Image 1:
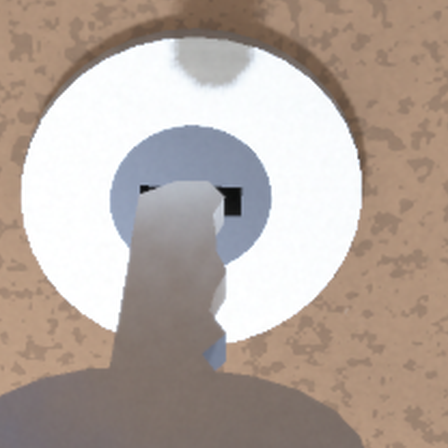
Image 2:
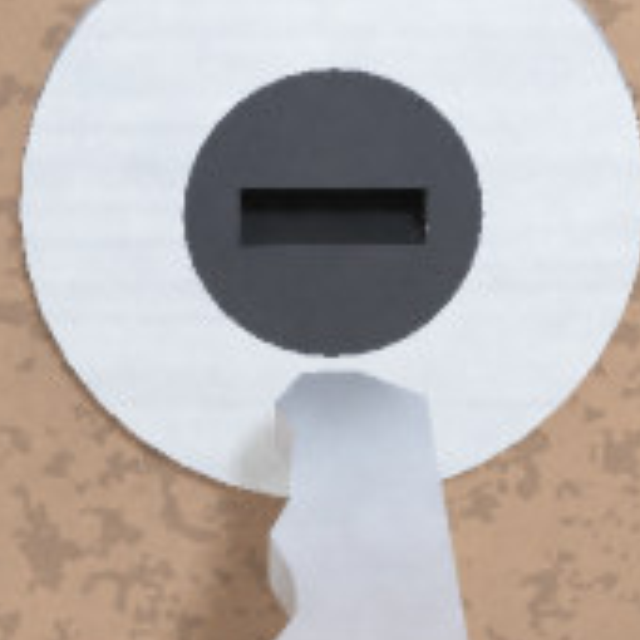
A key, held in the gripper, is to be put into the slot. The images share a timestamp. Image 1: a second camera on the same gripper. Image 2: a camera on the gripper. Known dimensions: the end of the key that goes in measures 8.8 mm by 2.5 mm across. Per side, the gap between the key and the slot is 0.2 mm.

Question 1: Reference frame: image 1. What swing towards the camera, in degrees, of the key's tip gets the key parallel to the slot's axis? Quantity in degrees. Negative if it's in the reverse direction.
1

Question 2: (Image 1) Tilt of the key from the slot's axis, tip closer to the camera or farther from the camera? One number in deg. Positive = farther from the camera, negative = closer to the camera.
1

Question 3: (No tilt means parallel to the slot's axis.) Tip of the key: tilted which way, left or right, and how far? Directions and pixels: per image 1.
3° to the right

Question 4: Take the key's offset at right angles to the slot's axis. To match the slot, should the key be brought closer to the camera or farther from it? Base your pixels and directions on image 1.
Farther

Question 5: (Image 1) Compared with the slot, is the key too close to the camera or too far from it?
Too close
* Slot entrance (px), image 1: [190, 200]
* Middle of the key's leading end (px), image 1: [192, 194]
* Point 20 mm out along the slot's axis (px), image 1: [190, 310]
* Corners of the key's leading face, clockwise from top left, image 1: [177, 180], [208, 181], [207, 208], [177, 207]
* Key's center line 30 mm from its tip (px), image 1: [171, 374]
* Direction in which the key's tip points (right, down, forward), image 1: [0.12, -0.59, 0.80]
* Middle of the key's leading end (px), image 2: [330, 395]
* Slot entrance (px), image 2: [332, 216]
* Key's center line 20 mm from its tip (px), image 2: [353, 602]
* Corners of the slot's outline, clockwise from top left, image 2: [238, 187], [427, 187], [425, 245], [239, 245]
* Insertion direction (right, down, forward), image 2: [0.04, -0.61, 0.79]
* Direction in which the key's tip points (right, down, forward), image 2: [-0.02, -0.62, 0.78]
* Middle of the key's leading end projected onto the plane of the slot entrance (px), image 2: [330, 315]
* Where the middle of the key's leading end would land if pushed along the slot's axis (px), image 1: [192, 148]
